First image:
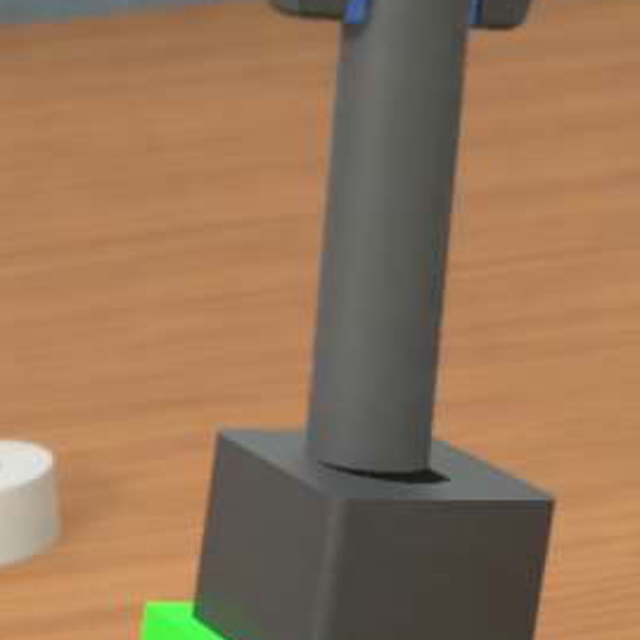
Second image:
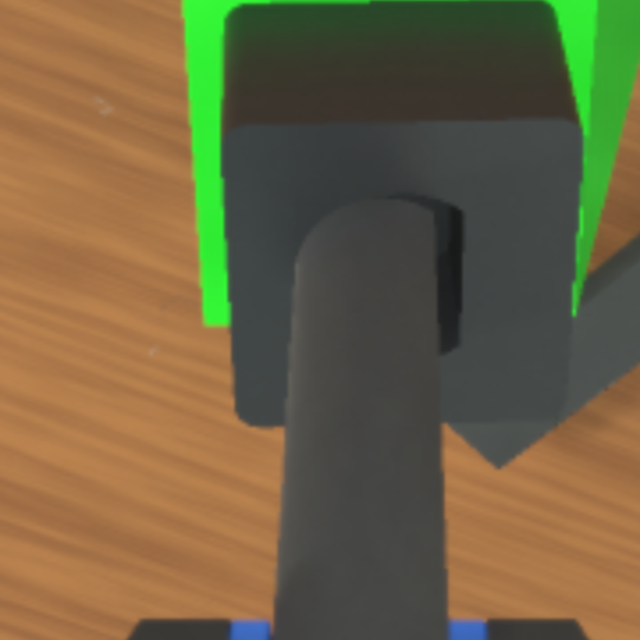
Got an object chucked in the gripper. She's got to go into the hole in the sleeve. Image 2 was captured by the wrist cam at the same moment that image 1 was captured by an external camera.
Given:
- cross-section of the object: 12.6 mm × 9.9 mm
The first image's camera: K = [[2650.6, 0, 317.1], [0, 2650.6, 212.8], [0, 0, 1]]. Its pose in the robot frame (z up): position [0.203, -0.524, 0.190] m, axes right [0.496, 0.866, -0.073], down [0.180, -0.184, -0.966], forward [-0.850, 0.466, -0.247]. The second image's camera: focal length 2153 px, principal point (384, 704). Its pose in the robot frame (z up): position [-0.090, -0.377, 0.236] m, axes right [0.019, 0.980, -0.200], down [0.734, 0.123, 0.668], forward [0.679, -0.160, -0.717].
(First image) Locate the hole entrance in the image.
(384, 463)
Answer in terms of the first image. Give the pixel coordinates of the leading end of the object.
(369, 456)
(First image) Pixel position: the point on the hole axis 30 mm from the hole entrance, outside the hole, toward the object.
(429, 157)
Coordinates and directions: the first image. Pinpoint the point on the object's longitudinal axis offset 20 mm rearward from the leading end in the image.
(387, 251)
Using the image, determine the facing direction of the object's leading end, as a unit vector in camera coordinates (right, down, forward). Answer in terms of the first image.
[-0.08, 0.99, 0.12]
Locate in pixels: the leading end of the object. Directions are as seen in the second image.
(382, 278)
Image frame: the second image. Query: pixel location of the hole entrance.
(401, 281)
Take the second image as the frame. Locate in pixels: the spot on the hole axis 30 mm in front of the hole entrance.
(425, 541)
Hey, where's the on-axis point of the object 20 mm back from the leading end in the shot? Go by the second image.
(382, 433)
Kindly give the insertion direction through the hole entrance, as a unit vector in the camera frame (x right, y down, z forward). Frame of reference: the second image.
[-0.04, -0.68, 0.73]
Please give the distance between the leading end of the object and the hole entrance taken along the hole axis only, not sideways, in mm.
0.5
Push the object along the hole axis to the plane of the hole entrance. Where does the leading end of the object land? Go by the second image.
(382, 274)
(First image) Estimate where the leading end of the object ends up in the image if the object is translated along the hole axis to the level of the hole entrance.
(368, 461)
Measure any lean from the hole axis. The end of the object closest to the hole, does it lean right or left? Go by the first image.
It leans right.
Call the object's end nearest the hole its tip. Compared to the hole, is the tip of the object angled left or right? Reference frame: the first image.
Right.
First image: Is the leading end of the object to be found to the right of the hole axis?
No
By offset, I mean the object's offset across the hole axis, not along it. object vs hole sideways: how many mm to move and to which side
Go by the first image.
1.5 mm, right
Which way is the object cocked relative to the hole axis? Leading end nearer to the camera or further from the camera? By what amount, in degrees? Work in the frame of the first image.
1° nearer
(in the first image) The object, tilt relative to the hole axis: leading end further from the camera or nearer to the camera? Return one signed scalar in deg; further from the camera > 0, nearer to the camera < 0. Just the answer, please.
-1
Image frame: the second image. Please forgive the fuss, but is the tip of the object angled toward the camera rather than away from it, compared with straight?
No
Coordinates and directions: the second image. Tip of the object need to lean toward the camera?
Yes
